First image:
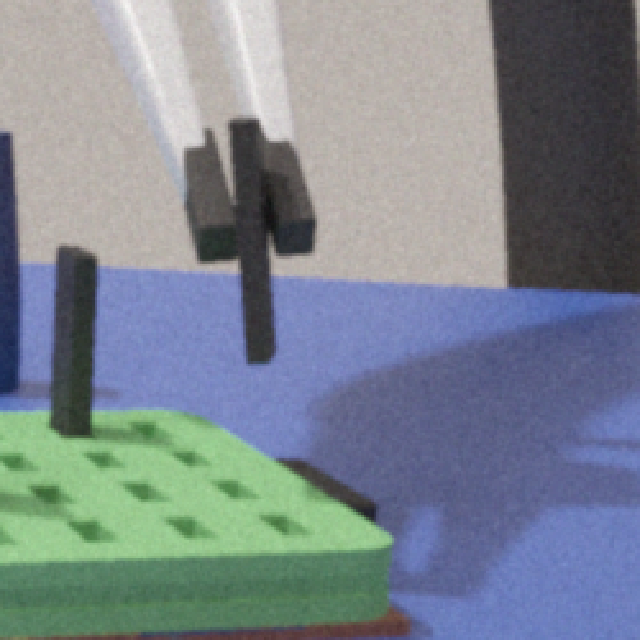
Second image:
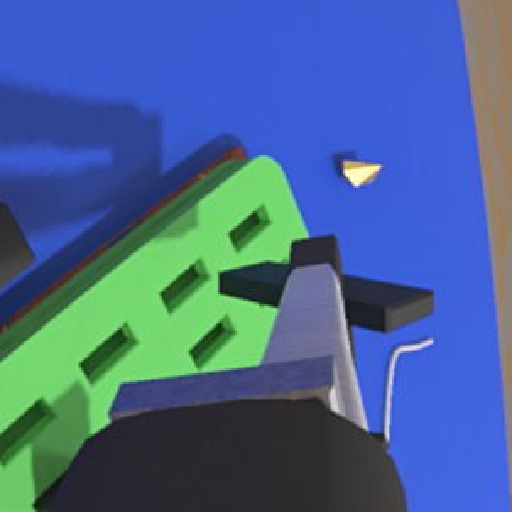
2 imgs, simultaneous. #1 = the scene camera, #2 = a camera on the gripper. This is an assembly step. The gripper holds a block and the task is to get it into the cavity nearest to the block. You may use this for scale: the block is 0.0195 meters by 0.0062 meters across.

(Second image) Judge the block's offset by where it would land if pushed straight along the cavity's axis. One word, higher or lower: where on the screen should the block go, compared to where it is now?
lower
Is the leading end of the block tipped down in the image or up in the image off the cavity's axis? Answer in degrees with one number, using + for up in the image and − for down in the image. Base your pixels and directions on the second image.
8
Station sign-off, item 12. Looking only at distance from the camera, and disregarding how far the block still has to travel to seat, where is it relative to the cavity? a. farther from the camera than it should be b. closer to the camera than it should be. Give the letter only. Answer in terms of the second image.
b
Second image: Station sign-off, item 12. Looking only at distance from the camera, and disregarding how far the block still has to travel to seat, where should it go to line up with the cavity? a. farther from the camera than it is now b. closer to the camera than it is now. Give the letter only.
a
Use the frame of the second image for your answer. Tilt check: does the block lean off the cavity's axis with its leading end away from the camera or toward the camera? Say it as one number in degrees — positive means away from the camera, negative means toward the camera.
1
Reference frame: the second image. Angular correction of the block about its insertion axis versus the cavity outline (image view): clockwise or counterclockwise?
counterclockwise
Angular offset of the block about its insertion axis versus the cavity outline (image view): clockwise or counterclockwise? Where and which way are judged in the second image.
clockwise
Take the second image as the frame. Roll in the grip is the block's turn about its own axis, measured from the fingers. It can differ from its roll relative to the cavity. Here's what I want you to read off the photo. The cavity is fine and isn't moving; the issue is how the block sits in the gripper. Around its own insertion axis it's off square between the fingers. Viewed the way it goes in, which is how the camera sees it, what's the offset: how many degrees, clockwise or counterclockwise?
14 degrees clockwise
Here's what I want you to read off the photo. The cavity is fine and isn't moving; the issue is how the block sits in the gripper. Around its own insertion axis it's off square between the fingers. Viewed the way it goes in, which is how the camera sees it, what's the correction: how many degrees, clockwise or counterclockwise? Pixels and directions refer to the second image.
14 degrees counterclockwise
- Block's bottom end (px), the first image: (262, 360)
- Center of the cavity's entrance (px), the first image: (236, 488)
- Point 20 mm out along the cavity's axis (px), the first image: (241, 405)
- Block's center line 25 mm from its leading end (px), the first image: (254, 255)
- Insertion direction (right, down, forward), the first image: [-0.06, 0.99, 0.14]
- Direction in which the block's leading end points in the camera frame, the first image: [0.07, 0.99, 0.09]
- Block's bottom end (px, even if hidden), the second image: (241, 276)
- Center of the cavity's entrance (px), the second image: (186, 284)
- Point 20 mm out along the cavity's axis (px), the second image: (231, 286)
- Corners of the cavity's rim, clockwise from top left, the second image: (159, 293), (201, 256), (211, 276), (170, 313)
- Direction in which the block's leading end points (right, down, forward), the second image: [-0.76, -0.12, 0.64]
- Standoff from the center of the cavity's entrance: 30.0 mm
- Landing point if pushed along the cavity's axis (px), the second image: (171, 275)
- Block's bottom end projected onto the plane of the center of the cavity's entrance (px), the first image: (255, 484)
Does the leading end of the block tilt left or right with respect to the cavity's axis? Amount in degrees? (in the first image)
Right, 7°
